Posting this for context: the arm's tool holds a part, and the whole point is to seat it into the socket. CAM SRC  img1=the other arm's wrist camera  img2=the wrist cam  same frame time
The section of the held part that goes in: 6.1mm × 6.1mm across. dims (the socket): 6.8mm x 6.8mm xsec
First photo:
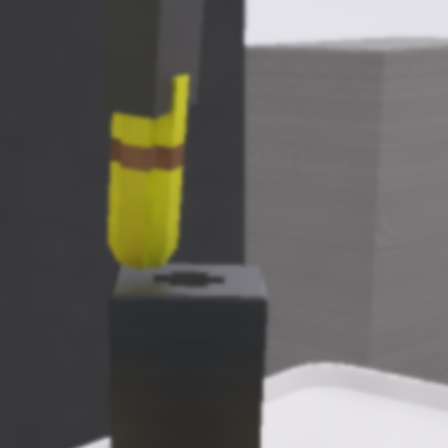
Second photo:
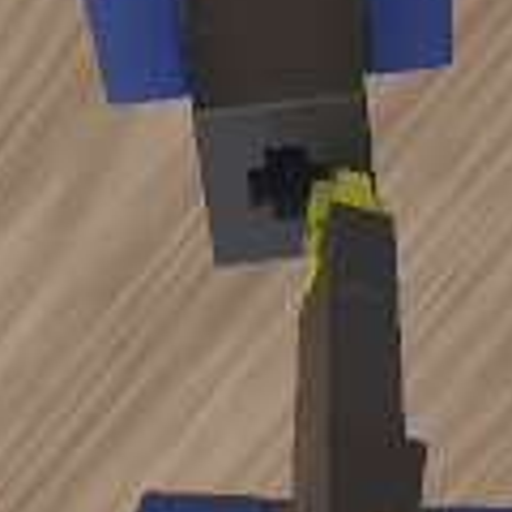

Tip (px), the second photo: (345,197)
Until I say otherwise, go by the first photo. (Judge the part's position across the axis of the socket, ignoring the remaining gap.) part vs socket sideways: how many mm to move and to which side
4.7 mm, right
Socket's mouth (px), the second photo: (289,184)
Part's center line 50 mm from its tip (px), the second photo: (346,485)
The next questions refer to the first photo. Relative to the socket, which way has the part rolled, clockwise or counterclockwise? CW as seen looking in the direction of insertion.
Clockwise
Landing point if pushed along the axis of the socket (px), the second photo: (345,190)
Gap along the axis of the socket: 1.2 mm
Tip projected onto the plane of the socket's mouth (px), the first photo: (141,275)
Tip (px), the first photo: (141,262)
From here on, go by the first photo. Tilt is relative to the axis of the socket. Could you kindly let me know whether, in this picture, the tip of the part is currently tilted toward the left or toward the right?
The tip is tilted toward the left.
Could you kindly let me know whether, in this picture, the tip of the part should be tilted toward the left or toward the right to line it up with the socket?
The tip should be tilted toward the right.
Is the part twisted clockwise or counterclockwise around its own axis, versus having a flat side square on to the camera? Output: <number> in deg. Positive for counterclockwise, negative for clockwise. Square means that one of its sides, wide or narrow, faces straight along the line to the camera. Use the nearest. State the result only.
-22
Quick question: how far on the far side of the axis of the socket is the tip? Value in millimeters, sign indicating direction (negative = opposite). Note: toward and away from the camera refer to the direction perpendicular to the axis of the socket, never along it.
+1.3
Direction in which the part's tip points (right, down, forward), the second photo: [-0.01, -0.54, 0.84]
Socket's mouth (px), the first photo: (189,278)
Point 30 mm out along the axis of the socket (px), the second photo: (306,369)
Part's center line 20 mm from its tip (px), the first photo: (152,45)
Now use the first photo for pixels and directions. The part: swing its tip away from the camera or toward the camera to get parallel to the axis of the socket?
Toward
